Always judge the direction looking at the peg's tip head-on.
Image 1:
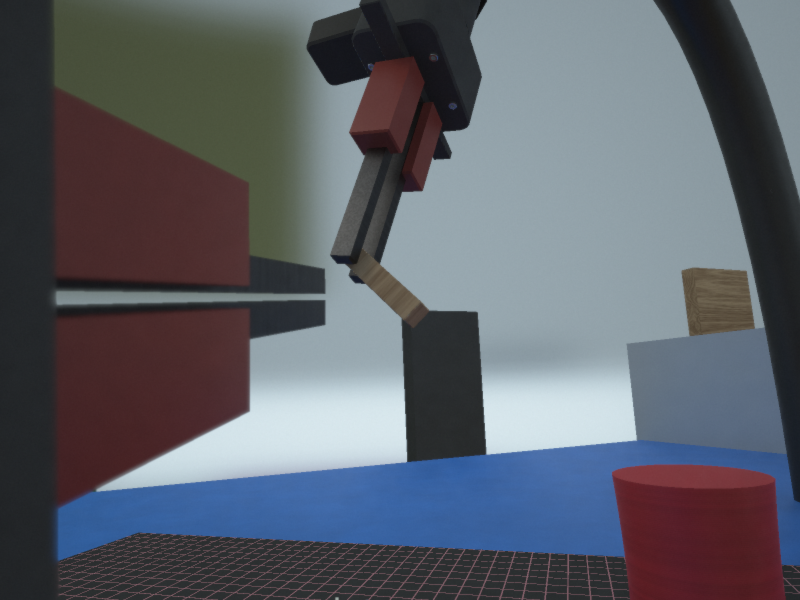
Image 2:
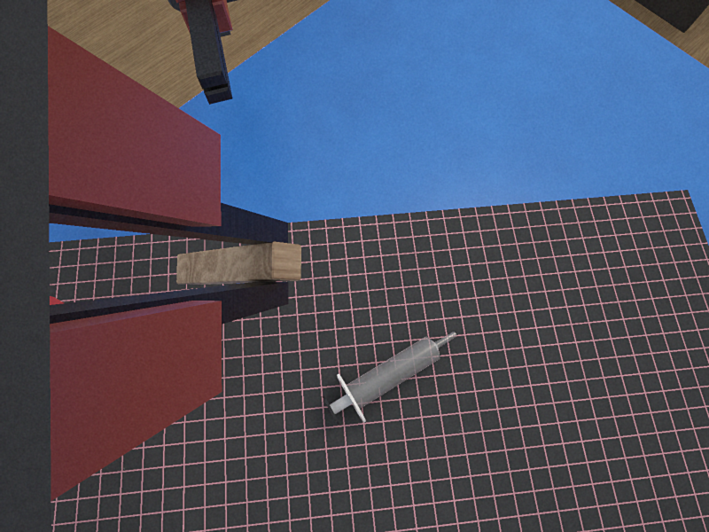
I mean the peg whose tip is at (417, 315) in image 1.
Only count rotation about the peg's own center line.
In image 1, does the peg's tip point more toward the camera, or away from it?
toward
